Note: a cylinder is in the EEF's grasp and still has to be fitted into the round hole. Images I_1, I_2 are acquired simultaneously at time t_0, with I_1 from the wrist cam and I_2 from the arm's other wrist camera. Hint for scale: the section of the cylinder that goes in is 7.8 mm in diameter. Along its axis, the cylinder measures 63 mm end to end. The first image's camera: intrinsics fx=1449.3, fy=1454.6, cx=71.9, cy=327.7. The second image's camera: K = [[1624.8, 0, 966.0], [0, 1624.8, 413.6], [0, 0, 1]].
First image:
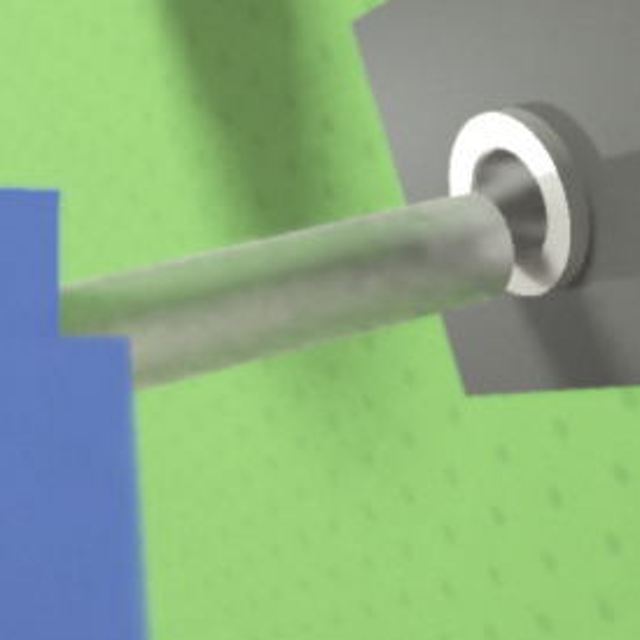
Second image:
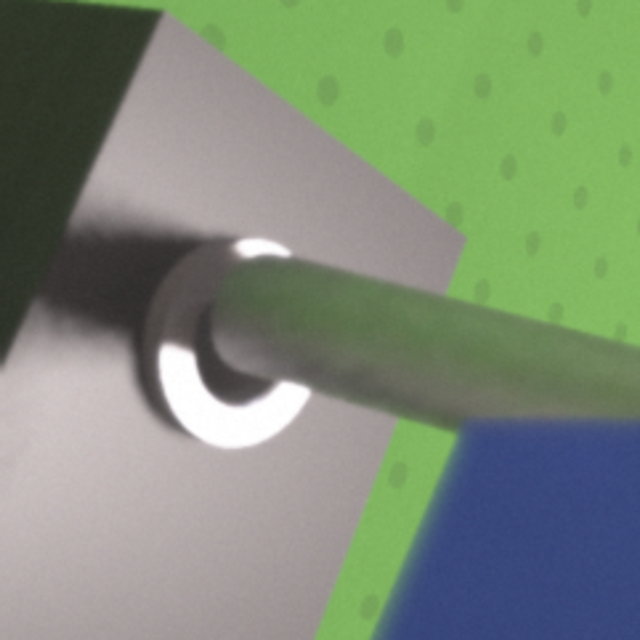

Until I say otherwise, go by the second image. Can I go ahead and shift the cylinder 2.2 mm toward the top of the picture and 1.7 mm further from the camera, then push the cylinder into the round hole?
No. That move goes the wrong way. Swing the cylinder's rear end 4 deg toward the top of the picture and 3 deg nearer to the camera, pivoting on its tip. Move the cylinder 2.2 mm toward the bottom of the picture and 1.7 mm further from the camera. Then guide it straight in.
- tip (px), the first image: [485, 244]
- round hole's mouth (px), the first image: [507, 205]
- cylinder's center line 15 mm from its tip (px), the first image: [302, 289]
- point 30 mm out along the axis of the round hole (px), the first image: [118, 329]
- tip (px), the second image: [252, 309]
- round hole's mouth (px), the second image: [247, 344]
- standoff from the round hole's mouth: 1.5 mm
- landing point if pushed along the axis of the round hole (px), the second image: [233, 306]
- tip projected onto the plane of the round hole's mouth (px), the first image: [502, 238]
